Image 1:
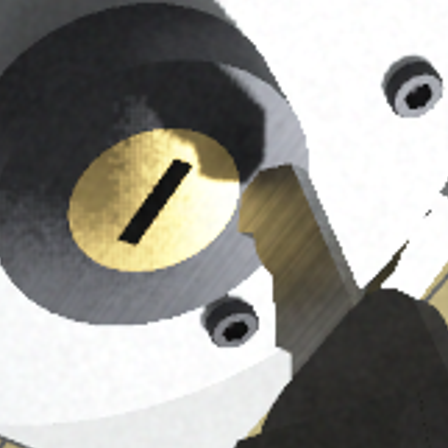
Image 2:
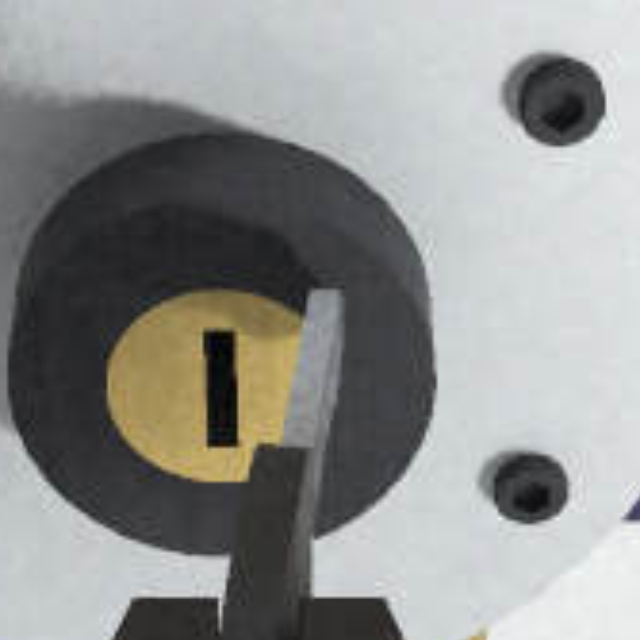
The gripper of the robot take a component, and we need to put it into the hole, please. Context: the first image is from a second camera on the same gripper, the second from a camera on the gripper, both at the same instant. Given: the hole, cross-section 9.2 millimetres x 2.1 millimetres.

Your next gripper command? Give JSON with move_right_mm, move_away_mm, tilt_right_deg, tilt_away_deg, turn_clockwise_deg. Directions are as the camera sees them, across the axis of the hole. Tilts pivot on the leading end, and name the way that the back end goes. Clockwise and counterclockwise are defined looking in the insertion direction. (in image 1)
{"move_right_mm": -8.5, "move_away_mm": -2.6, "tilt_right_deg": 4, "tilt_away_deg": 6, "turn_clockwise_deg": -1}
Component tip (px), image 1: [259, 186]
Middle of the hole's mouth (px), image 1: [154, 202]
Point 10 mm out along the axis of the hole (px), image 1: [191, 280]
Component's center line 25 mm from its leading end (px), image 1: [338, 380]
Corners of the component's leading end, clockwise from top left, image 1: [260, 170], [276, 178], [258, 202], [241, 193]
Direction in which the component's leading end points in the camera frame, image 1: [-0.28, -0.72, 0.64]
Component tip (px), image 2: [328, 325]
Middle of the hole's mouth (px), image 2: [221, 389]
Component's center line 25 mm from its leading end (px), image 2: [282, 578]
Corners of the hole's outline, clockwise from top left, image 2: [202, 329], [235, 328], [238, 446], [207, 447]
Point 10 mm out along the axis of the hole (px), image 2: [218, 483]
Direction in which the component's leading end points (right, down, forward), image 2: [0.14, -0.70, 0.70]
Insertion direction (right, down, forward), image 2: [0.01, -0.70, 0.71]
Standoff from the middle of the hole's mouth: 0.12 cm
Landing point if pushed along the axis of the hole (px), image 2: [328, 314]
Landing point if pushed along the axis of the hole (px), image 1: [254, 177]
